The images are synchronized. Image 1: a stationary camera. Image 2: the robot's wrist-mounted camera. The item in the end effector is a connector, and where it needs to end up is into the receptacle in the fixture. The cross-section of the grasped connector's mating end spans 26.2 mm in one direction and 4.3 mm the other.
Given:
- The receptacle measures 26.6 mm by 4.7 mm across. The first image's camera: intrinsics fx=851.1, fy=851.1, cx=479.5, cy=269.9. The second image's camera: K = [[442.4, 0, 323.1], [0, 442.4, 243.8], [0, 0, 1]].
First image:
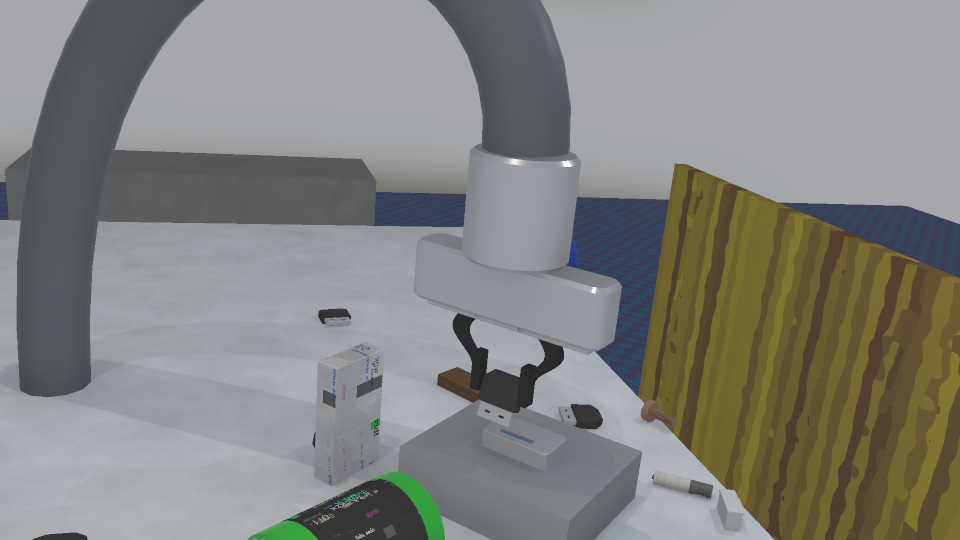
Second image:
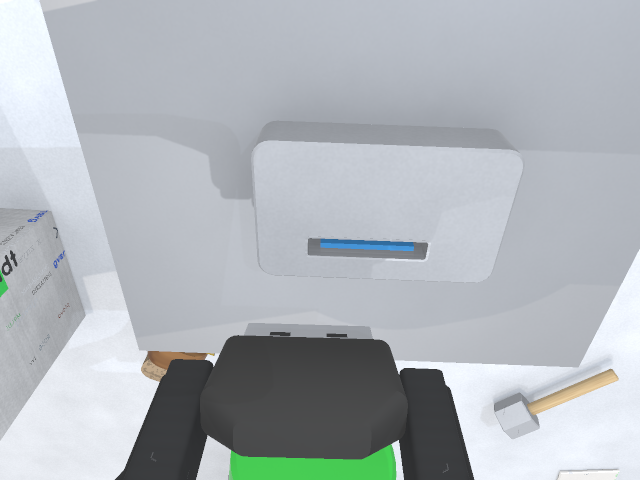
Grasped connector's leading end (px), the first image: (493, 421)
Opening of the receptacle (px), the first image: (516, 436)
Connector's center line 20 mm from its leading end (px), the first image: (501, 393)
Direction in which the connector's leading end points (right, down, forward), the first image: [-0.28, 0.96, 0.02]
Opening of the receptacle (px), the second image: (367, 249)
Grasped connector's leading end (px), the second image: (309, 333)
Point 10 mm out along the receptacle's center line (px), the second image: (370, 276)
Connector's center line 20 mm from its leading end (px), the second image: (305, 383)
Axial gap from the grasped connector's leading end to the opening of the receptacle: 12.8 mm
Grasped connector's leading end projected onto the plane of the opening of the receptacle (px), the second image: (311, 294)
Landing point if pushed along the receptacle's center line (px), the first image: (491, 437)

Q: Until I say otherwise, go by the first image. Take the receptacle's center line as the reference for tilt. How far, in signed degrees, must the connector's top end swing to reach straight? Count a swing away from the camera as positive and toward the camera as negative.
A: -17°

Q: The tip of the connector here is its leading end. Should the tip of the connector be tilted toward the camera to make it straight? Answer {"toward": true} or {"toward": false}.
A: {"toward": false}

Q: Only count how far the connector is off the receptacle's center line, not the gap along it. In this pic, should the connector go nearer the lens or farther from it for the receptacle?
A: Farther

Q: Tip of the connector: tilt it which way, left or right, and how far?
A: 10° to the right

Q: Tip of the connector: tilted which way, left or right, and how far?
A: 10° to the left

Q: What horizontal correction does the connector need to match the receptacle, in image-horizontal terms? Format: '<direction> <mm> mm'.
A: right 17.4 mm

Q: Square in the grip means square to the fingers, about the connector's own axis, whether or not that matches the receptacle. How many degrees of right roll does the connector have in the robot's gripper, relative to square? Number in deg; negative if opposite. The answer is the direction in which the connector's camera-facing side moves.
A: 0

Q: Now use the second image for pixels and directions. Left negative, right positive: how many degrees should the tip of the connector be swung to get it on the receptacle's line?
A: 2°

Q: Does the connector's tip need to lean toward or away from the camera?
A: It needs to lean toward the camera.

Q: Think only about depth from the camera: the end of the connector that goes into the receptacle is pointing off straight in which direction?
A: Away from the camera

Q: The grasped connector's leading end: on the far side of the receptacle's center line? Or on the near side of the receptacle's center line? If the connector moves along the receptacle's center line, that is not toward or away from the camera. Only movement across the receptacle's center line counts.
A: Far side

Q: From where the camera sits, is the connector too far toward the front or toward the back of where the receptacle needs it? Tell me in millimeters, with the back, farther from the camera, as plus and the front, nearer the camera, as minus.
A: +13.2 mm
